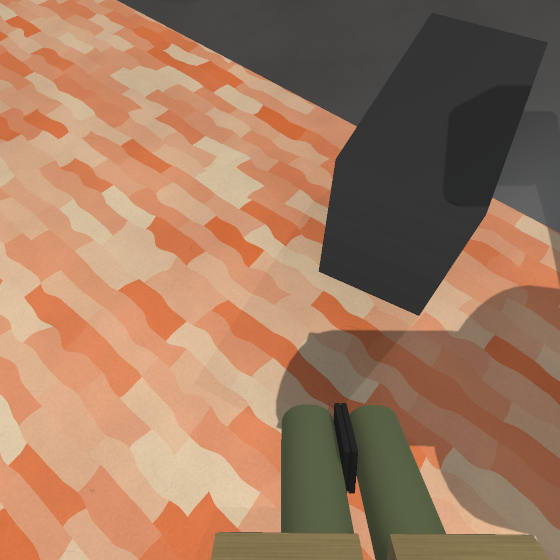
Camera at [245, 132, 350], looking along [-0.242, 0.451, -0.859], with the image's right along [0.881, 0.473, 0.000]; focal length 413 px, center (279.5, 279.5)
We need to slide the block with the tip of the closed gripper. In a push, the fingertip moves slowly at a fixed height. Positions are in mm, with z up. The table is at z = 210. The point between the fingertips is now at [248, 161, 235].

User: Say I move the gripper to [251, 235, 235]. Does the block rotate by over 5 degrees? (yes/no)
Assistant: yes

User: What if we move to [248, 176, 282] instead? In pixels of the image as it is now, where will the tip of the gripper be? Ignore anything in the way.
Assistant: [402, 295]

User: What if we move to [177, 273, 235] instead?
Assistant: [295, 106]

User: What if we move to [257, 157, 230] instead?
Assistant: [362, 456]

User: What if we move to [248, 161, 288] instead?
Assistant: [379, 349]

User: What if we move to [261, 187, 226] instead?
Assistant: [410, 372]

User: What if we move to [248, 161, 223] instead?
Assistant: [334, 430]

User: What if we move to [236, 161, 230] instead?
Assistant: [301, 406]
